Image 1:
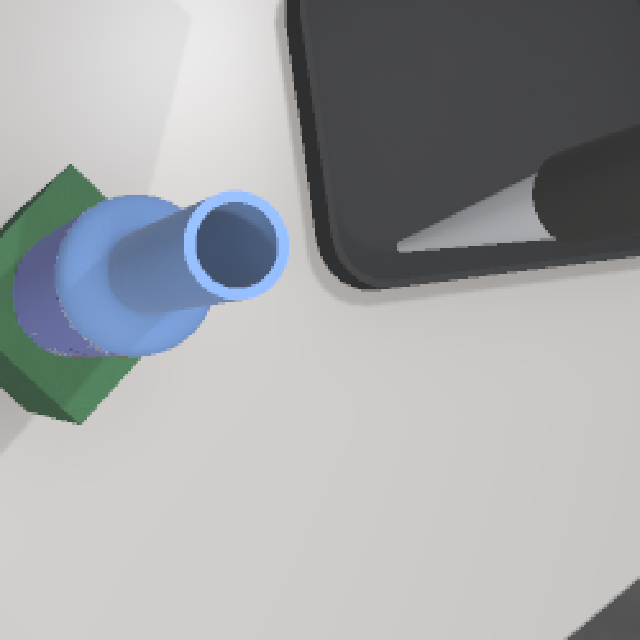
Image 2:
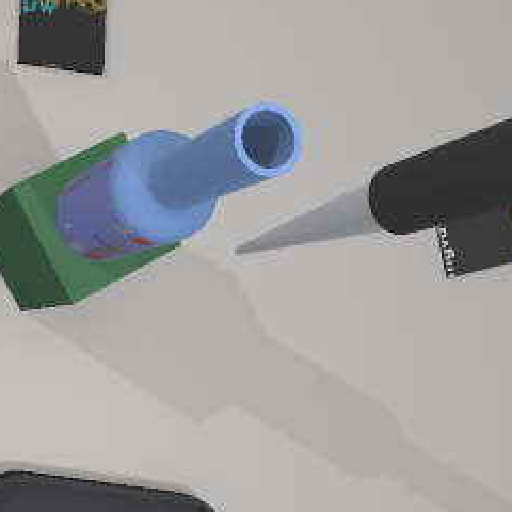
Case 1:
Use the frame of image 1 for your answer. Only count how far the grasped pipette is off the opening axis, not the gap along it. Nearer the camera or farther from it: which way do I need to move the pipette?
Nearer the camera.
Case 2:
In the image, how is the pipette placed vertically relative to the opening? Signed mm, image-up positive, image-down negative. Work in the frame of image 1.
-5.8 mm
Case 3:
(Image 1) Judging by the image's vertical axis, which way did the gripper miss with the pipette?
Down
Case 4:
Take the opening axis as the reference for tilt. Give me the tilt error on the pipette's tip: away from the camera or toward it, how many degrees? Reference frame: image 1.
Away from the camera, 3°
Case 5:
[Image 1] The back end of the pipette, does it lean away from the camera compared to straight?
No
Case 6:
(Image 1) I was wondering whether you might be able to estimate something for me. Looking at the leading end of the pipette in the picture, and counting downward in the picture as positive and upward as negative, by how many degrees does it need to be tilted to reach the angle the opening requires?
-2°
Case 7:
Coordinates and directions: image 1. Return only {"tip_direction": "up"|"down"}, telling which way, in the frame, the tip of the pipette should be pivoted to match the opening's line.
{"tip_direction": "up"}
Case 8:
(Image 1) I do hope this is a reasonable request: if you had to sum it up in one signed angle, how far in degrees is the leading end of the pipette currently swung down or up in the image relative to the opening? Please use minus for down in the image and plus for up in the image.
-2°
